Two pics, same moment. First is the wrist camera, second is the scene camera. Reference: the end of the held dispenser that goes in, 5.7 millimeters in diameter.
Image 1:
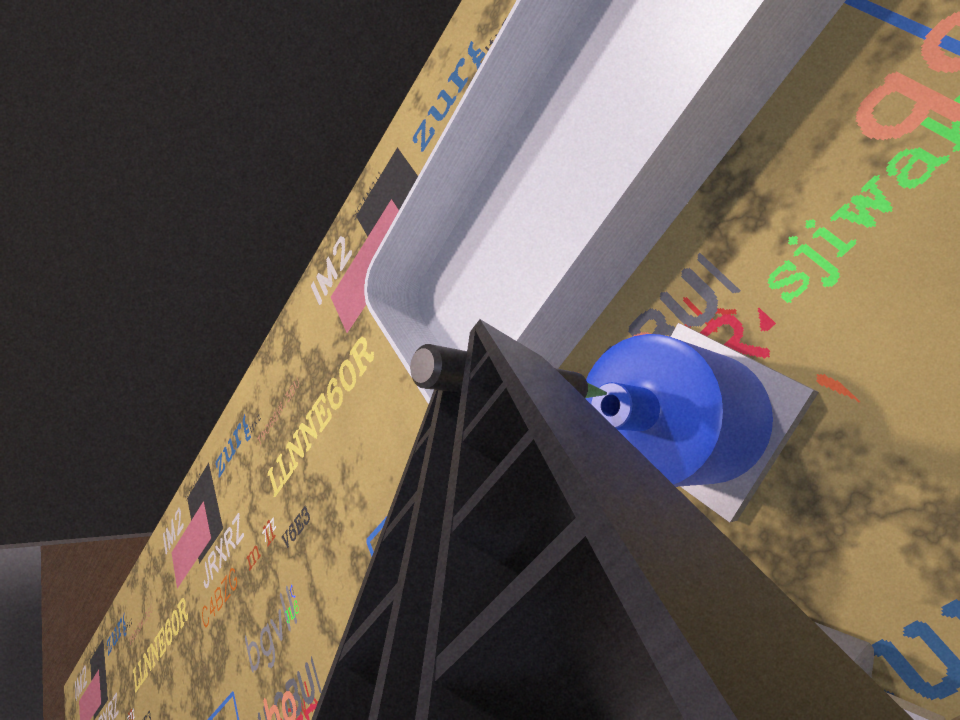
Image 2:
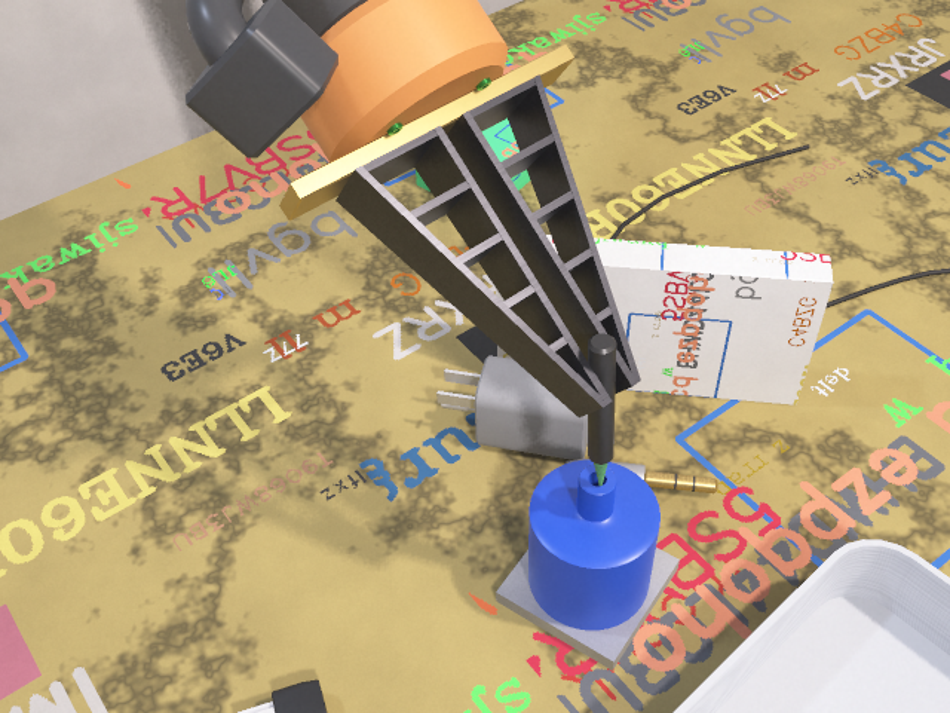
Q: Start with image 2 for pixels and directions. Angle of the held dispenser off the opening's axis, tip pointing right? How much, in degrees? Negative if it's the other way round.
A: 3
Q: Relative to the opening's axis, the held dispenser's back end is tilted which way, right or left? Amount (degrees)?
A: left, 3°
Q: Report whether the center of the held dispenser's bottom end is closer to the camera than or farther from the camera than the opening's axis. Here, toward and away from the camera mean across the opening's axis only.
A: closer
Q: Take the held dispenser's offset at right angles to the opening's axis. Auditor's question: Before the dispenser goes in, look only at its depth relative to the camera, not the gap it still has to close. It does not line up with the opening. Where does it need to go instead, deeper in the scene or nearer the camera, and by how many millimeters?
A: Deeper in the scene, 3 mm
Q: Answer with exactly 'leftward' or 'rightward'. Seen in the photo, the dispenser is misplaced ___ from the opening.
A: rightward
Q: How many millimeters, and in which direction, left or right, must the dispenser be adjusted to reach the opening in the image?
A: 1 mm, left
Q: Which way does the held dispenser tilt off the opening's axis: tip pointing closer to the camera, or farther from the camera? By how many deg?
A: 0°
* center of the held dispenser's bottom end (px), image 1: [605, 393]
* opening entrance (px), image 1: [610, 405]
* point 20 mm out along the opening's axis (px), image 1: [568, 400]
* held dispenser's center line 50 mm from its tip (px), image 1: [490, 375]
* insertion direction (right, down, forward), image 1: [0.69, 0.12, 0.71]
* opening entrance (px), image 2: [597, 478]
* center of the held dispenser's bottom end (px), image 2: [600, 484]
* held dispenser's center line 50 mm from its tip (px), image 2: [601, 386]
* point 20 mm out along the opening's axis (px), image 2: [601, 442]
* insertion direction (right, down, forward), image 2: [0.03, 0.68, 0.73]
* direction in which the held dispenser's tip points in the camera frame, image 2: [0.08, 0.69, 0.72]
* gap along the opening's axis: 1 mm
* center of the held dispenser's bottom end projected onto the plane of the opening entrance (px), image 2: [600, 487]
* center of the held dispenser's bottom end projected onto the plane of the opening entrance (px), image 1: [607, 393]
